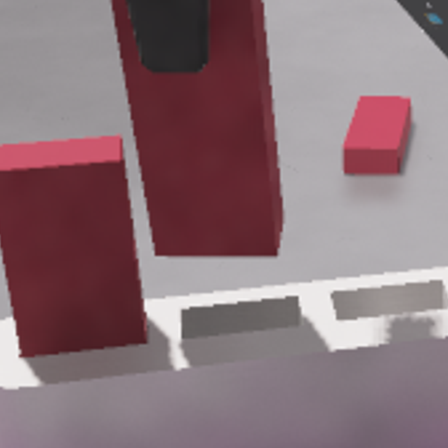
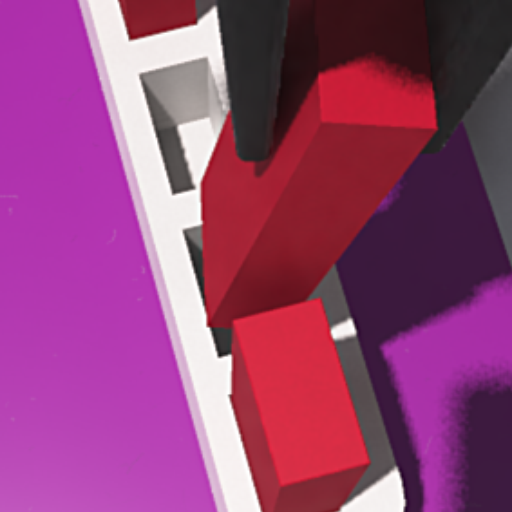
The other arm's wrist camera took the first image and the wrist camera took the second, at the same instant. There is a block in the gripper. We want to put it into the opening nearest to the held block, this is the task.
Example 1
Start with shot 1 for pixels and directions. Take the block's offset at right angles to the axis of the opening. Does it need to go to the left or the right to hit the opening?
right
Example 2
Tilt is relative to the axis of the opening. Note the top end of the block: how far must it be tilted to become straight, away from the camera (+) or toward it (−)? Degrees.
12°
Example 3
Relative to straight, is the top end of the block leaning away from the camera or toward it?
It leans 12 degrees toward the camera.
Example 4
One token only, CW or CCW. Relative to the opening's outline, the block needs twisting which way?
CCW
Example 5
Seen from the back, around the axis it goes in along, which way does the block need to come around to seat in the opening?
Counterclockwise
